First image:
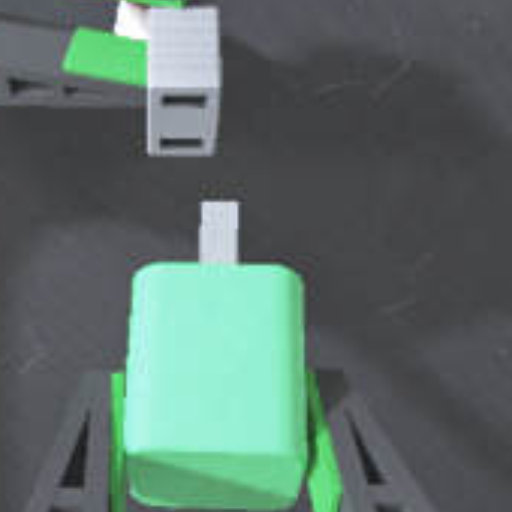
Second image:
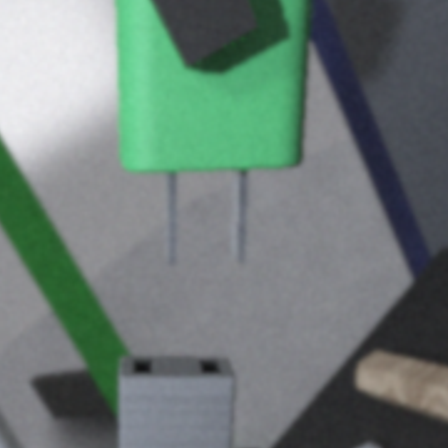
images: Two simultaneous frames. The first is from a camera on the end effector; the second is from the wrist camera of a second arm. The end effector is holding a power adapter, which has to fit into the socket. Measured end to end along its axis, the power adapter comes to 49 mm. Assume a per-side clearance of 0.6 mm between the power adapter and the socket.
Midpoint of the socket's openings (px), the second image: (176, 366)
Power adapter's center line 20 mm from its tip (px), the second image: (205, 149)
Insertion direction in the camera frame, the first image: [0.01, -0.89, 0.45]
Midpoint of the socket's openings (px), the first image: (182, 123)
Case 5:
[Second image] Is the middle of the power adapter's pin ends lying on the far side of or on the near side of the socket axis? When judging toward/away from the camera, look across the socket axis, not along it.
Far side
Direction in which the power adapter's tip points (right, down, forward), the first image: [0.06, -0.88, 0.48]
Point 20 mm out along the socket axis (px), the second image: (178, 260)
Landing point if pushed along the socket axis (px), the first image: (217, 140)
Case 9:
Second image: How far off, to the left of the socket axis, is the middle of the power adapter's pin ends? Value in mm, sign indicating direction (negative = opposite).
-5
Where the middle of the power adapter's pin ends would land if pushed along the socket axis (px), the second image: (201, 355)
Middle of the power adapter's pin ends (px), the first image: (219, 222)
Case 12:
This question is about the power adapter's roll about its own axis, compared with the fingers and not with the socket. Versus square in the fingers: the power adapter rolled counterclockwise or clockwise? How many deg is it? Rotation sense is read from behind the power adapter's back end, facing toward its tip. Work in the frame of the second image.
4° counterclockwise
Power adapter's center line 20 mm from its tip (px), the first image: (217, 318)
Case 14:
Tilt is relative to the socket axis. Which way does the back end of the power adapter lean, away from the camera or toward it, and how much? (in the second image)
Toward the camera, 3 degrees.
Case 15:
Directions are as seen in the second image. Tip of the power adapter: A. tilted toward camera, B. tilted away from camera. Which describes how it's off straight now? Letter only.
B
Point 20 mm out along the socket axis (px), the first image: (183, 212)
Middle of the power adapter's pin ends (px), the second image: (204, 260)
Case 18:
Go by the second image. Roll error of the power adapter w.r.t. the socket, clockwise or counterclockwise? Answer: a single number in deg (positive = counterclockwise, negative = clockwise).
4
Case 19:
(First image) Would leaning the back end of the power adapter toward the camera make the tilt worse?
Yes
